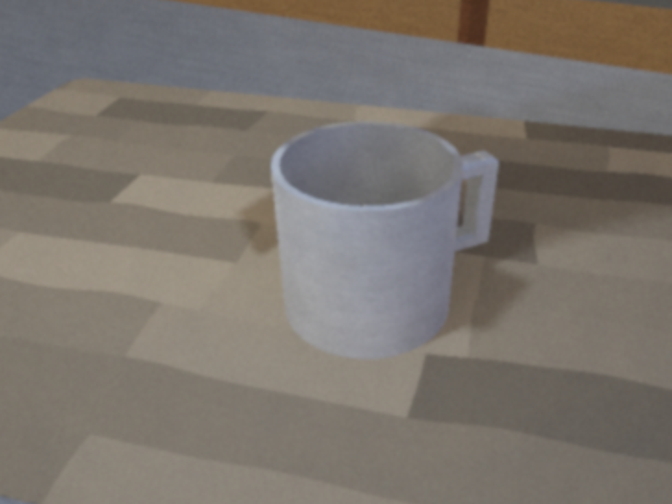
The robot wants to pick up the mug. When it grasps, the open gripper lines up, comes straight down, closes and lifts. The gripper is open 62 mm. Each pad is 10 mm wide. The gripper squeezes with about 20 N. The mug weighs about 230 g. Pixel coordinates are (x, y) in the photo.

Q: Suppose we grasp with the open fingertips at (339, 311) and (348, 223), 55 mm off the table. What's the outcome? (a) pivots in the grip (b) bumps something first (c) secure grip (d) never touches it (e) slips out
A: c
